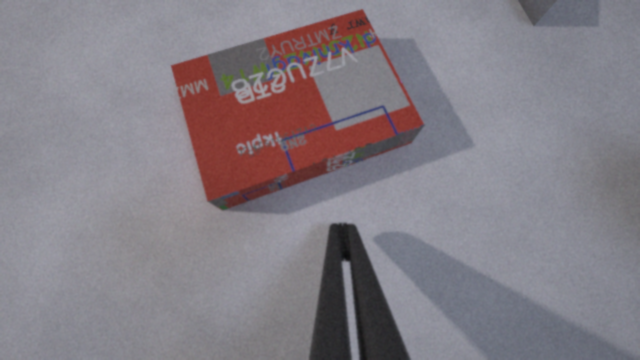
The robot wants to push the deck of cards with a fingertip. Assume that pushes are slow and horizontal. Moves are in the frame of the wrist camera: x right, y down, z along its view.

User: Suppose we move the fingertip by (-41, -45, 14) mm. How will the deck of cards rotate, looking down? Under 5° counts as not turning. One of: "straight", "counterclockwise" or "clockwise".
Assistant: clockwise
